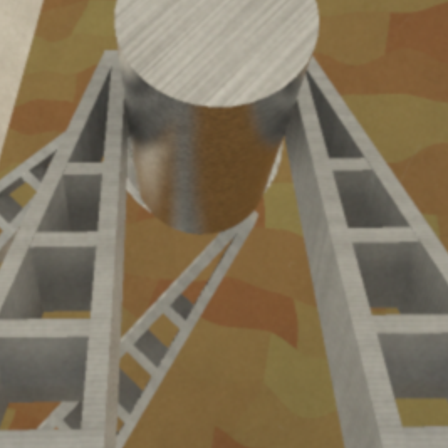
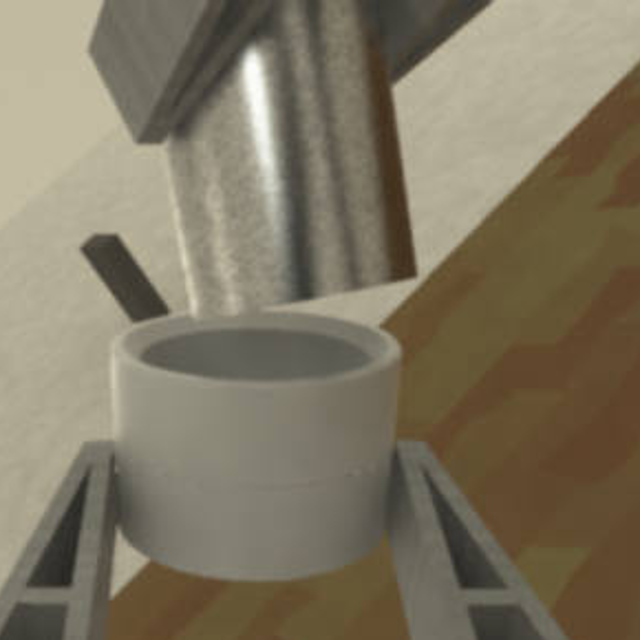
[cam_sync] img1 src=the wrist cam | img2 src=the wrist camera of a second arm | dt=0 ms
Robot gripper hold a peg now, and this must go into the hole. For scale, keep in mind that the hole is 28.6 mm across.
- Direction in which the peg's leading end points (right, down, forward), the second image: [0.19, 0.96, 0.21]
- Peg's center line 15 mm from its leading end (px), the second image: [281, 165]
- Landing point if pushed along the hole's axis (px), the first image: [200, 172]
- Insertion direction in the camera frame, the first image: [0.04, 0.14, 0.99]
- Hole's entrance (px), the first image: [196, 138]
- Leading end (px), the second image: [303, 299]
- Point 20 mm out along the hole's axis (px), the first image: [199, 124]
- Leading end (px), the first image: [200, 170]

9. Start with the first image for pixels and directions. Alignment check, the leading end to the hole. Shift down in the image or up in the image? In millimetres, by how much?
7.1 mm up

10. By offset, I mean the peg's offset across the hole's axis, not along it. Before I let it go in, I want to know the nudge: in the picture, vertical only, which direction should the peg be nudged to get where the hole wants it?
Up
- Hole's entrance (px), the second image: [254, 340]
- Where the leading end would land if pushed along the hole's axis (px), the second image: [301, 351]

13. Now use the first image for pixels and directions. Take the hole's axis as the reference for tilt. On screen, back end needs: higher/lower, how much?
Lower, 17°

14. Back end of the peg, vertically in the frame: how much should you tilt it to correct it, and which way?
17°, down
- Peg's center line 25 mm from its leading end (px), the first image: [206, 115]

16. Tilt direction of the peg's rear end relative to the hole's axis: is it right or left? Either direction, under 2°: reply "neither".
neither

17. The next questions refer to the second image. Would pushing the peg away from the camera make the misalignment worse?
No

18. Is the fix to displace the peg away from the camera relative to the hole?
Yes
